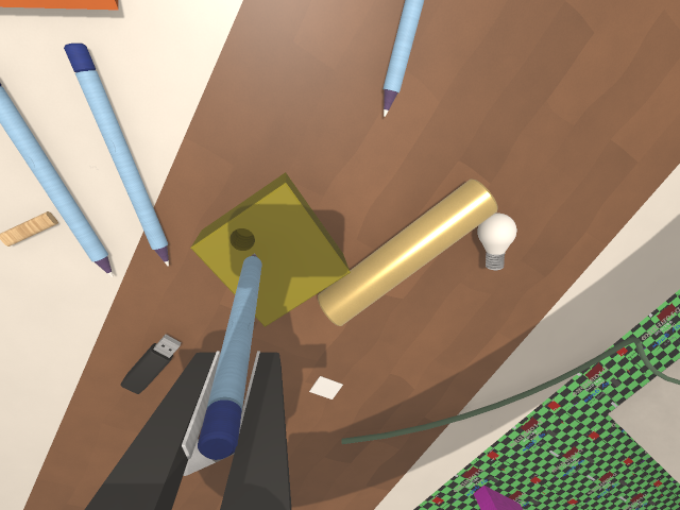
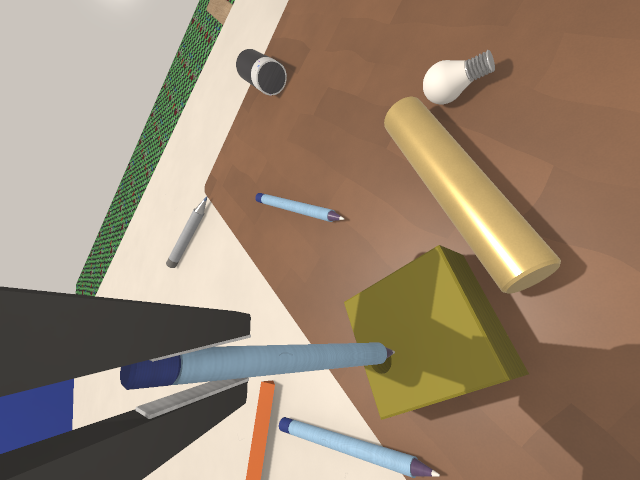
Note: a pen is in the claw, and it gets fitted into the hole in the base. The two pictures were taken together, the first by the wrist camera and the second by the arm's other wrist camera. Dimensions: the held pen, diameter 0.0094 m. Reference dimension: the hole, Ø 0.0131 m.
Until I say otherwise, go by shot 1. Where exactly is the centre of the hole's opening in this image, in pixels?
(242, 239)
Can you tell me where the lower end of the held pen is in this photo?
(254, 254)
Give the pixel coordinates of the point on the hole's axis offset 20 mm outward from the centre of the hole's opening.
(238, 254)
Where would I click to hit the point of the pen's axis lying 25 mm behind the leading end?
(250, 274)
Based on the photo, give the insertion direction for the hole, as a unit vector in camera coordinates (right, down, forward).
[-0.14, -0.40, 0.91]
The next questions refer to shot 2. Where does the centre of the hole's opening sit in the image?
(380, 359)
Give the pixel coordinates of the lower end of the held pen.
(394, 352)
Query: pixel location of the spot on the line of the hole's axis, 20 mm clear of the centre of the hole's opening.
(355, 361)
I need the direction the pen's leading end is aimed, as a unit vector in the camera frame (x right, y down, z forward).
[0.70, 0.20, 0.69]
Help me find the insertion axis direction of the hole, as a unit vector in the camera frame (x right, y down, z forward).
[0.70, 0.20, 0.69]
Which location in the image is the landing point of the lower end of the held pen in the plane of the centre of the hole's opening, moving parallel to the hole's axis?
(395, 352)
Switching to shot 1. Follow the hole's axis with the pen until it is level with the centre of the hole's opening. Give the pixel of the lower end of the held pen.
(254, 253)
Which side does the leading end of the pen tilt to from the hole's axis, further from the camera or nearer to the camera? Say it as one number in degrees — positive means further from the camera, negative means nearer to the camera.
0.0
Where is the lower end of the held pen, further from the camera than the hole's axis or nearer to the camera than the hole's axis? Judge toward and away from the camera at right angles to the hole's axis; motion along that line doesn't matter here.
further
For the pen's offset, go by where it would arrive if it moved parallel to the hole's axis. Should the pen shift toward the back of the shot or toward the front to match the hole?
Toward the front
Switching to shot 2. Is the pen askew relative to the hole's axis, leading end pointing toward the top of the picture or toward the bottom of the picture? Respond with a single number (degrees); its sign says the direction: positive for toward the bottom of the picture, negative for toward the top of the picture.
0.0
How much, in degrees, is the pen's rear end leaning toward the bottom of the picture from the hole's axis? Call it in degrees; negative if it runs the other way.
0.0
